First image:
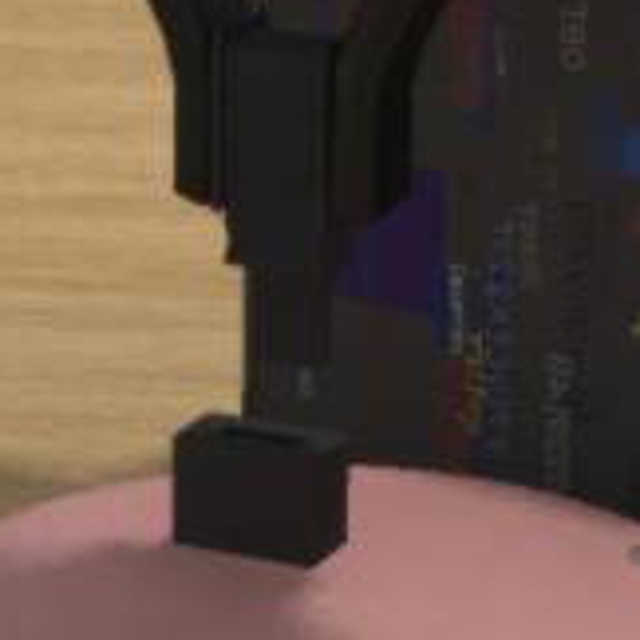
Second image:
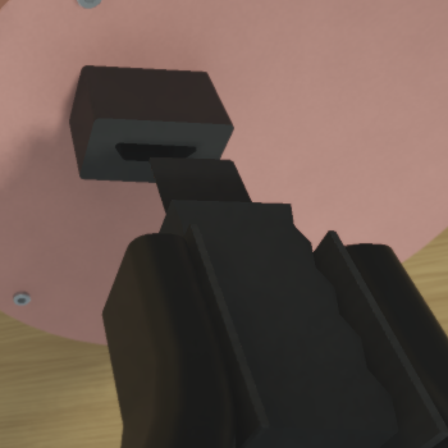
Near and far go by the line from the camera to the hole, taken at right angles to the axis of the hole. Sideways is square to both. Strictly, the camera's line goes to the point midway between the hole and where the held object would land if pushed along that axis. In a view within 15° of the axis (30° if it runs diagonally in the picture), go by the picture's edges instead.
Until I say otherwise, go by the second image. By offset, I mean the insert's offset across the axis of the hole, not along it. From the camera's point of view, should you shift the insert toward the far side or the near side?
The far side
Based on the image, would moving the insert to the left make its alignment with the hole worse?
No
